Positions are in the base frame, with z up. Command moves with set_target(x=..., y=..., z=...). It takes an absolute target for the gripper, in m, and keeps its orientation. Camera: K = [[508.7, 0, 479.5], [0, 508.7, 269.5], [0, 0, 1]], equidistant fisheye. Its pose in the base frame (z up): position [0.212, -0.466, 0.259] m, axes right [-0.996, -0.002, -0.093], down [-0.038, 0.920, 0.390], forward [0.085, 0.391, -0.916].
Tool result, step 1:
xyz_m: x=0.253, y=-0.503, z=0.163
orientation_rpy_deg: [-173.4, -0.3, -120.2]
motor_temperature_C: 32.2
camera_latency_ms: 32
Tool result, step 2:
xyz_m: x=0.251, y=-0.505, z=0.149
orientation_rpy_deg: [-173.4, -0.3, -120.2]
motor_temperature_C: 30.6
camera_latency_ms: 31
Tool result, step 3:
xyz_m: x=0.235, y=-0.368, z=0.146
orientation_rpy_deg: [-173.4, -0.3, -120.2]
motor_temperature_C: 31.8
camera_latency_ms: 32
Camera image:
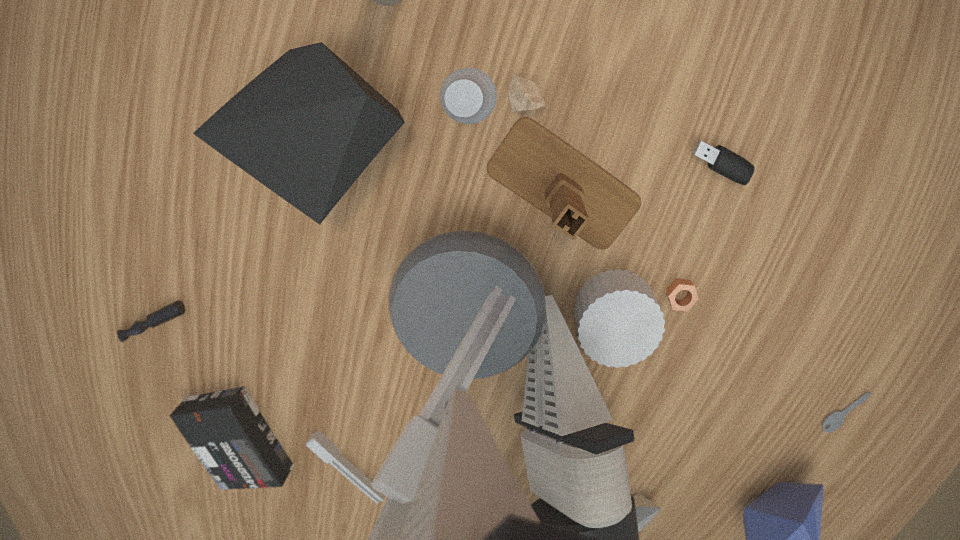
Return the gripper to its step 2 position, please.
set_target(x=0.251, y=-0.505, z=0.149)

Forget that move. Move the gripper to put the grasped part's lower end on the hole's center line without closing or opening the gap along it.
set_target(x=0.209, y=-0.379, z=0.146)

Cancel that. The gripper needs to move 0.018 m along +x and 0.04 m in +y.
set_target(x=0.253, y=-0.328, z=0.146)
